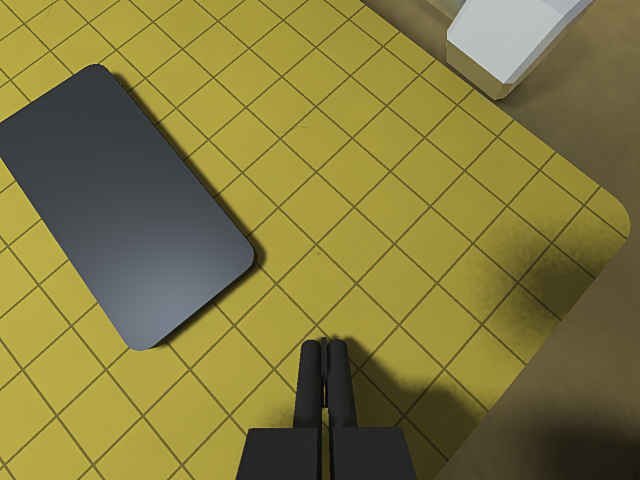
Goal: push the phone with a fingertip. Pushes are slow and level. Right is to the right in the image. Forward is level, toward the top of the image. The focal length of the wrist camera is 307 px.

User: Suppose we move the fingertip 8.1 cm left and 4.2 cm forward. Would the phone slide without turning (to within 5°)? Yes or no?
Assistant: No

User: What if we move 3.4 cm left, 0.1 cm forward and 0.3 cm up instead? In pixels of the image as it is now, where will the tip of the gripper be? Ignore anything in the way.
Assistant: (245, 351)
